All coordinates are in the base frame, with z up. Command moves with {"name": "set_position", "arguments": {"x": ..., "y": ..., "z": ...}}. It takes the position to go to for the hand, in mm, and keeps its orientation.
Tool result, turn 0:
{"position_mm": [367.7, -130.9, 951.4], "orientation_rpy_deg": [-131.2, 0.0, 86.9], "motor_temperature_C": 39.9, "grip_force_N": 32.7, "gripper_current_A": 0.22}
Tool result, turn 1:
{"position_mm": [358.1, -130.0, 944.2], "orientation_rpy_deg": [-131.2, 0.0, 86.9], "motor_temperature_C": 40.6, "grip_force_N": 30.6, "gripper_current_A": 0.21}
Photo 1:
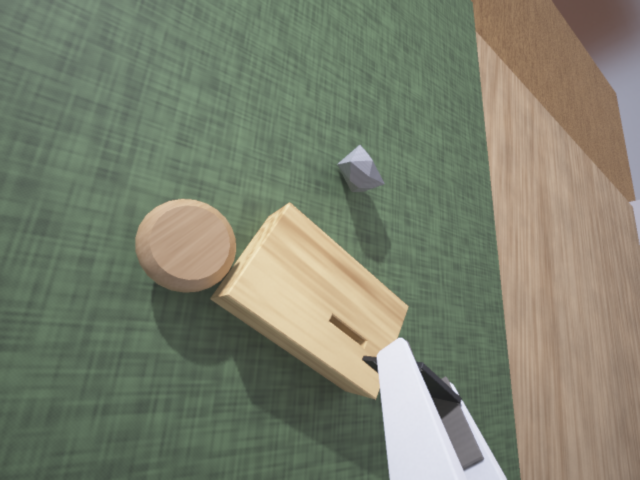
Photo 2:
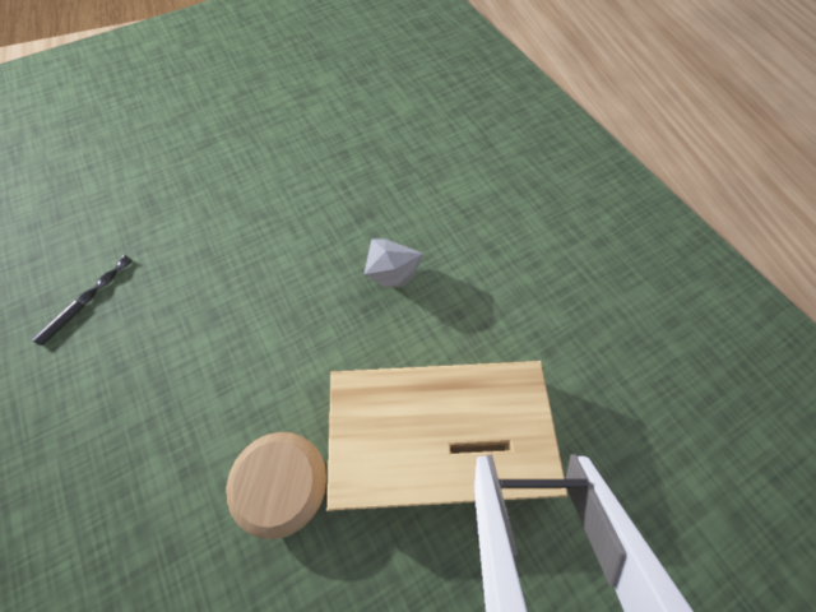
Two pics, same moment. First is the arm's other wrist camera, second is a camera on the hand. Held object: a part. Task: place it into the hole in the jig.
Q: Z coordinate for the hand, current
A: 944.2 mm
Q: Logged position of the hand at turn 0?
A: [367.7, -130.9, 951.4]
